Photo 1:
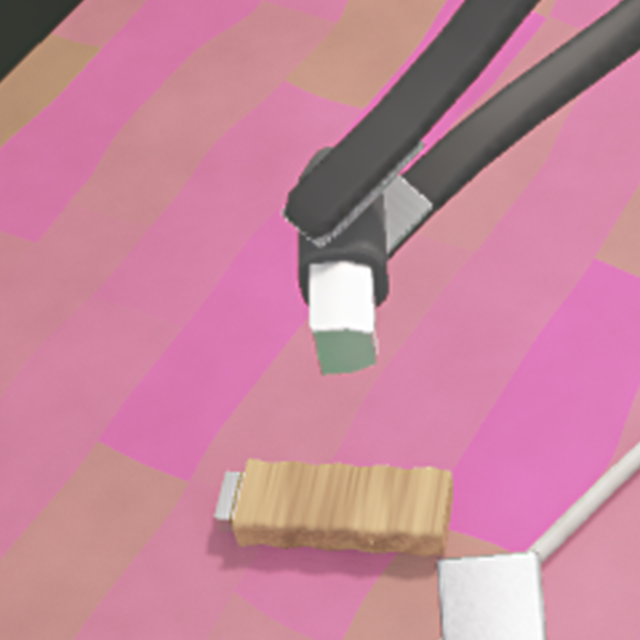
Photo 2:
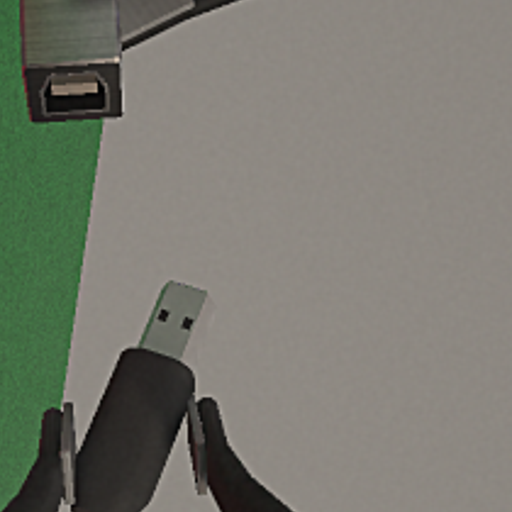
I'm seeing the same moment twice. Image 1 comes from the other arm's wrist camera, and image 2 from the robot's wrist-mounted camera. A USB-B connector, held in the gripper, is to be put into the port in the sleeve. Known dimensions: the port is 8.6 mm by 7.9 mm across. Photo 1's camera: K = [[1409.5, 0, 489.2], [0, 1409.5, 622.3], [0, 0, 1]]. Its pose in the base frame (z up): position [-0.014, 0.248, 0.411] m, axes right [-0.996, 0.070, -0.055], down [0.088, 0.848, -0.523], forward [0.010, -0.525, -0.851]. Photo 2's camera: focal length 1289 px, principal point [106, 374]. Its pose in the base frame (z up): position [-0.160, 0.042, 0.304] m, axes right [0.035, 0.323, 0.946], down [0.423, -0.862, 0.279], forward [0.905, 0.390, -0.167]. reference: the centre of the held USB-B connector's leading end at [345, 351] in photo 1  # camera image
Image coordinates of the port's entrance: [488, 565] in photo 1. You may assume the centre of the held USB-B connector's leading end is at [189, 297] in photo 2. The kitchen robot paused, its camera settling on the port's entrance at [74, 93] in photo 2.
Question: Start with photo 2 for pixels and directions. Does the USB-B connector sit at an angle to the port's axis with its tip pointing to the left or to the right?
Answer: right
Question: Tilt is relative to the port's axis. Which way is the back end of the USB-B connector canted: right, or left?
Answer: It's canted left.
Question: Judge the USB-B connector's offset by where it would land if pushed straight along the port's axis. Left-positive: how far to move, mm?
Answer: 13.9 mm
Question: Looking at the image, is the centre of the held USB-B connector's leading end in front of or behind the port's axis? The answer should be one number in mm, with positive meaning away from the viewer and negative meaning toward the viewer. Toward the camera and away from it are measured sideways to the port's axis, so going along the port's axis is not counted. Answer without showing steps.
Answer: +15.7
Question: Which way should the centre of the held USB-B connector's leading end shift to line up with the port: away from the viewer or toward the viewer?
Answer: toward
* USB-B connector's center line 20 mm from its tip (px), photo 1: [342, 243]
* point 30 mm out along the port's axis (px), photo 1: [471, 346]
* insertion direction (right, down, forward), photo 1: [0.08, 0.98, -0.17]
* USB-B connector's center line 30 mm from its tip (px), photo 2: [111, 483]
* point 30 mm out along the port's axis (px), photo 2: [85, 279]
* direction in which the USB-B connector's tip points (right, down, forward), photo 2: [0.37, -0.85, 0.37]
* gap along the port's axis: 25.3 mm
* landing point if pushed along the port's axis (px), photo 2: [175, 150]
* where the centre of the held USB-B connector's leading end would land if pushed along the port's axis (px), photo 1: [358, 551]
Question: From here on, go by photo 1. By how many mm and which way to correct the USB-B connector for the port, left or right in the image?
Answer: 16.0 mm right
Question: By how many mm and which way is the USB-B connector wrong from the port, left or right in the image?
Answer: 16.0 mm left
